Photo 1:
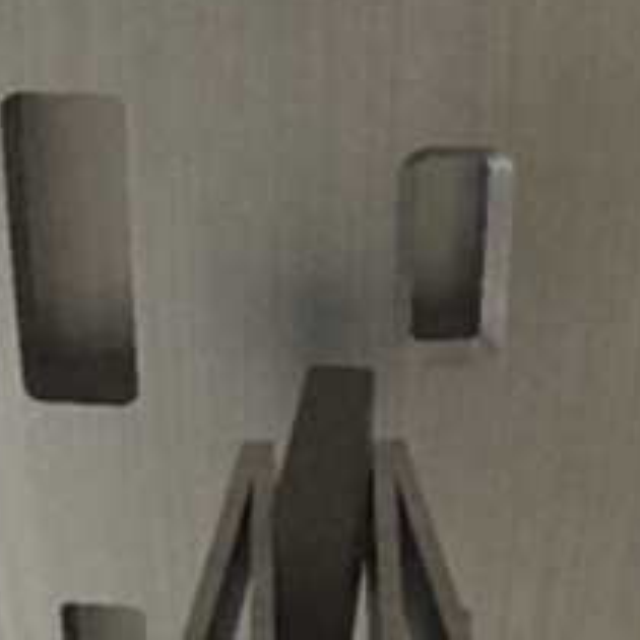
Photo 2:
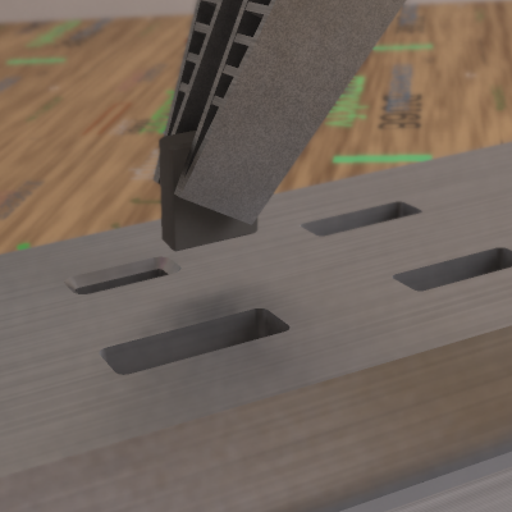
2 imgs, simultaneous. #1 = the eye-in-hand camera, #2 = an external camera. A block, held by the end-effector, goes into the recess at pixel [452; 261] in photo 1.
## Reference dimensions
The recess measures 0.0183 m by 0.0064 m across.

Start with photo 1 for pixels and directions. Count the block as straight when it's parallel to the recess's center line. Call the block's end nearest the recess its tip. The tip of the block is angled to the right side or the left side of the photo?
It is angled to the right side.

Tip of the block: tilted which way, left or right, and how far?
8° to the right

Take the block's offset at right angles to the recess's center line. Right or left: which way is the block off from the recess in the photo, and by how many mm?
Left, 12.0 mm

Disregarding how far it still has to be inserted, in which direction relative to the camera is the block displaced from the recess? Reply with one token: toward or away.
away

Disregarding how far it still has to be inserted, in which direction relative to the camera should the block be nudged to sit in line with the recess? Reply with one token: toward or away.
toward
